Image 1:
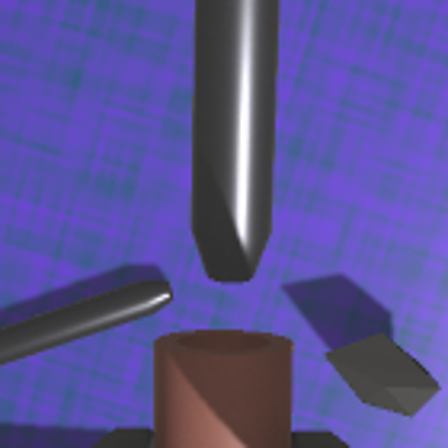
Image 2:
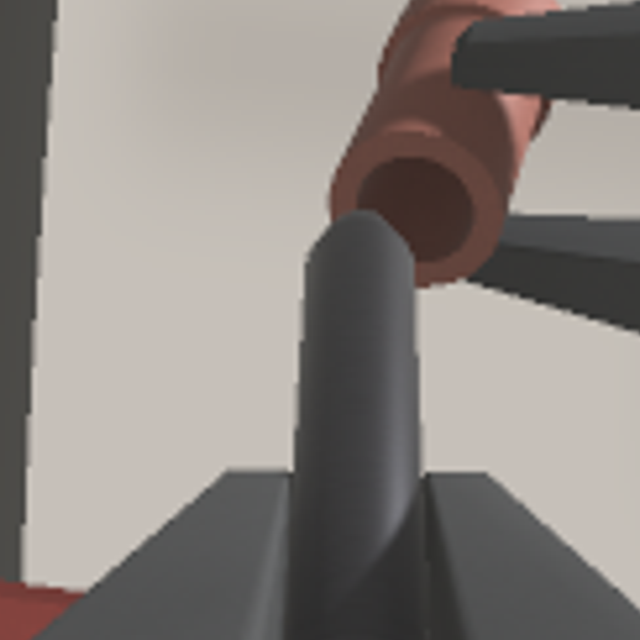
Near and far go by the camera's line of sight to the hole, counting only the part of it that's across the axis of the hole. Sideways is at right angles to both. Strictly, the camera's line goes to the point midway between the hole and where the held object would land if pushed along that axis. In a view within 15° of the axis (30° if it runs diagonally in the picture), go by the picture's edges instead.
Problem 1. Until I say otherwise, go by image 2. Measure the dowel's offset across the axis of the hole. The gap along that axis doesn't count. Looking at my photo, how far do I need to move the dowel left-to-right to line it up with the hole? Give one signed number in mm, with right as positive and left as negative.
+4.4 mm
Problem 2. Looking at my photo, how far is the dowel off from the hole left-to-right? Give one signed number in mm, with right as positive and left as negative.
-4.4 mm
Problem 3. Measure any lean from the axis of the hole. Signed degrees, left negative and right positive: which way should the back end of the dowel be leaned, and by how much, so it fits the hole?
-11°
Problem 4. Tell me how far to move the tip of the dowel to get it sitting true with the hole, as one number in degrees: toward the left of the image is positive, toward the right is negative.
-11°
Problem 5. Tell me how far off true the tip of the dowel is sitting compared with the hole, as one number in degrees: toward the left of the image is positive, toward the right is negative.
11°
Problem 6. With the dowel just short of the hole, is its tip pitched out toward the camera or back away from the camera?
Back away from the camera
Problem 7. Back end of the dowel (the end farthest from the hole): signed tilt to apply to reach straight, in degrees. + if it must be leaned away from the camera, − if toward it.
4°
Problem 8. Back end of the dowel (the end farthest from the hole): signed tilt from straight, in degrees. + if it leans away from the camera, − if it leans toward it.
-4°
